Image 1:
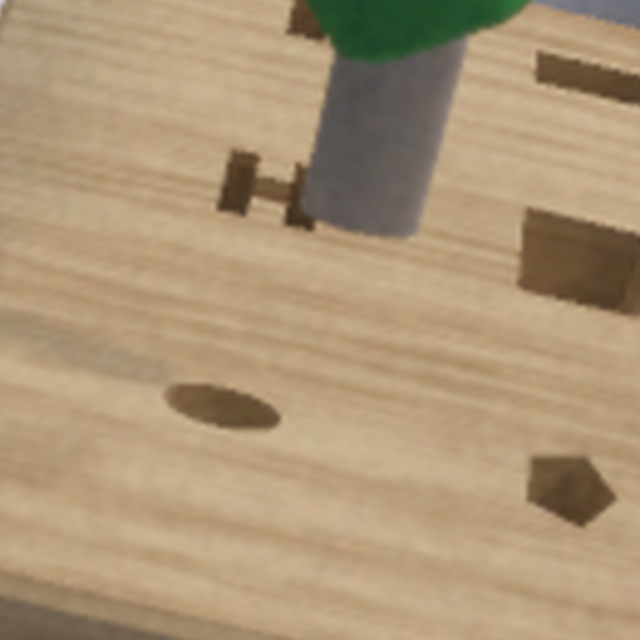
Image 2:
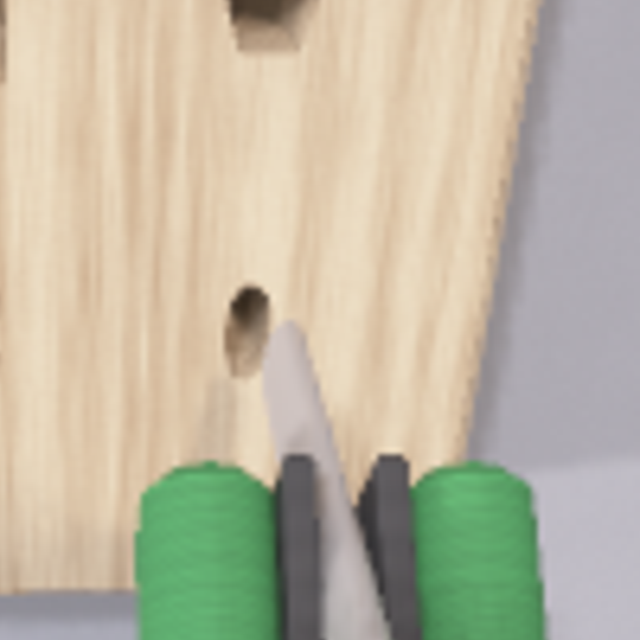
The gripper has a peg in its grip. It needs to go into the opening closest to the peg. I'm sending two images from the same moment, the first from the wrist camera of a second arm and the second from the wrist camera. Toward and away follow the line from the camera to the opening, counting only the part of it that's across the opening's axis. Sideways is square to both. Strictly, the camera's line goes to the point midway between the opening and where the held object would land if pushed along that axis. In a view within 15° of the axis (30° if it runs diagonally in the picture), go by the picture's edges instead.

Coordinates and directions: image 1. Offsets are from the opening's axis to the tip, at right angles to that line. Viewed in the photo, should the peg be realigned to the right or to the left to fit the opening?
Left
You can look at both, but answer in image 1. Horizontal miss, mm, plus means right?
7 mm
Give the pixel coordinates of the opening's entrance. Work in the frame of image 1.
(221, 407)
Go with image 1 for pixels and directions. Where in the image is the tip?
(359, 218)
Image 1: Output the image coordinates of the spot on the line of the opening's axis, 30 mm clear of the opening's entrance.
(288, 108)
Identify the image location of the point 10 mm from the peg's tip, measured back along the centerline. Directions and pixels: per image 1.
(386, 105)
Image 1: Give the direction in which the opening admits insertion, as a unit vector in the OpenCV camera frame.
[-0.05, 0.70, 0.71]
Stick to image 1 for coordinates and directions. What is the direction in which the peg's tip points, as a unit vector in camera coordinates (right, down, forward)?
[-0.06, 0.73, 0.69]
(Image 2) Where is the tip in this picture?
(285, 371)
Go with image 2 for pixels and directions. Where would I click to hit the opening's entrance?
(248, 333)
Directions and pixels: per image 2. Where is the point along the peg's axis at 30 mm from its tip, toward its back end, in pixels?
(338, 584)
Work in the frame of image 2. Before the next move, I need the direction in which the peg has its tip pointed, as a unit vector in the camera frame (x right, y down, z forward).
[0.00, -0.58, 0.81]
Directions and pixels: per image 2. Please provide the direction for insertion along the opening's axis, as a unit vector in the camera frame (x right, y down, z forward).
[-0.04, -0.58, 0.81]
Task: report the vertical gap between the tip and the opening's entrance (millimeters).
21 mm
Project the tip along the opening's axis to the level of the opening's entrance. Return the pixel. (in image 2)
(248, 264)
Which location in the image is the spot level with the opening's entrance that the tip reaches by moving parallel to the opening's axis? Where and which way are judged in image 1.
(305, 422)
